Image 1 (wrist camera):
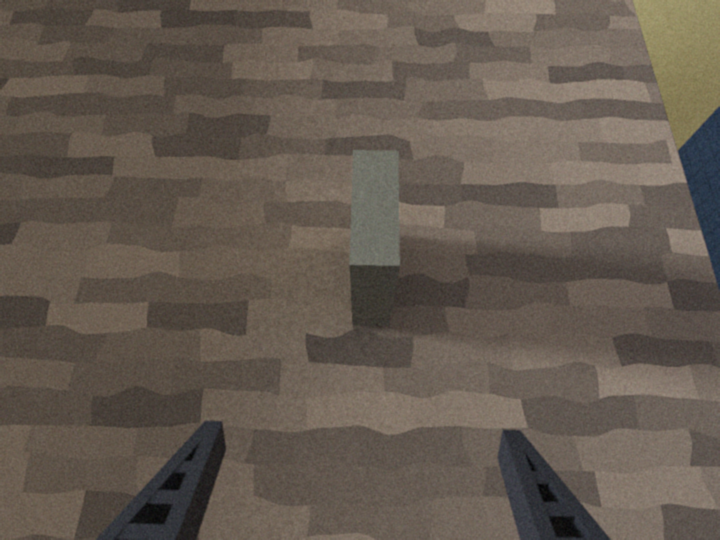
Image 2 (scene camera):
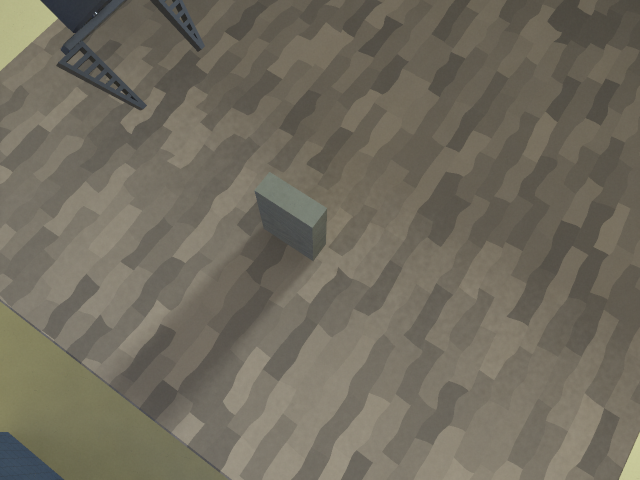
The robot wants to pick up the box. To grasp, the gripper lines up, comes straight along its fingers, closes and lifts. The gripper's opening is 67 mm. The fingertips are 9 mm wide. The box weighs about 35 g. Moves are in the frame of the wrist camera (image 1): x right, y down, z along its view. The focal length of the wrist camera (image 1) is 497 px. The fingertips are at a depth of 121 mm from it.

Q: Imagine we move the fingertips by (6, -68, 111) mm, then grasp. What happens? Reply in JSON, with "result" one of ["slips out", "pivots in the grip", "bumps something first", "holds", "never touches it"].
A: {"result": "never touches it"}

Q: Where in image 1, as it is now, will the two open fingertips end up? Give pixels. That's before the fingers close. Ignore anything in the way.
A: (302, 210) and (446, 214)

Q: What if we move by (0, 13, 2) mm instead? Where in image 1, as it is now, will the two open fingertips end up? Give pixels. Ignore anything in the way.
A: (226, 484) and (497, 493)

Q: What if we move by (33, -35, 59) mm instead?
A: (358, 283) and (543, 288)

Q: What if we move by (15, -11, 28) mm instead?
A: (298, 367) and (522, 374)

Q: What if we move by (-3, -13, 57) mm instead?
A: (260, 345) and (447, 350)

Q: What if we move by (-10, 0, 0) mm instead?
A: (183, 434) and (458, 442)

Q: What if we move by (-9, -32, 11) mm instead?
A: (202, 303) and (454, 309)

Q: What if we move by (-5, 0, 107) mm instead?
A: (276, 357) and (422, 361)
